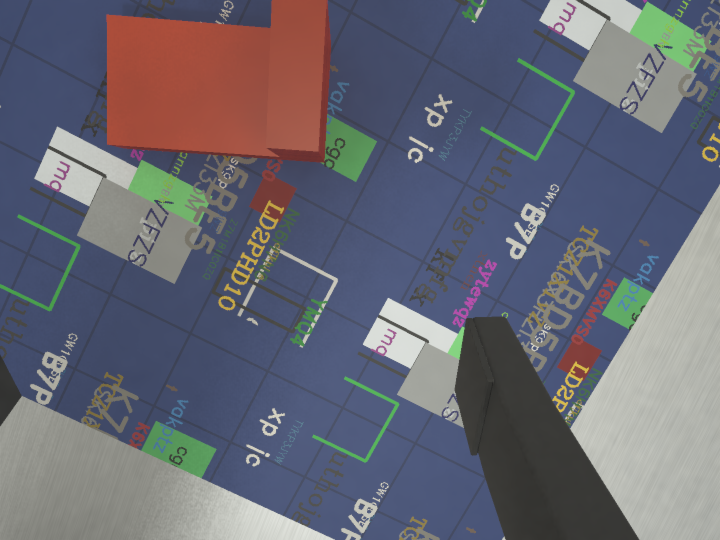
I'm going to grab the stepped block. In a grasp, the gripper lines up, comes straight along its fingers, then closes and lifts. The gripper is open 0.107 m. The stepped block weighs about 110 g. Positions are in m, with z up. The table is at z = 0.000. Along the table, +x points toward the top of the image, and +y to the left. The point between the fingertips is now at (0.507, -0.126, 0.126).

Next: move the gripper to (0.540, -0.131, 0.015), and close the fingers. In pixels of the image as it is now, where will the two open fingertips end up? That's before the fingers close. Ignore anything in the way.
(178, 209) and (417, 208)

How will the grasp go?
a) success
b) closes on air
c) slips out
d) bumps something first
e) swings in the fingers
b
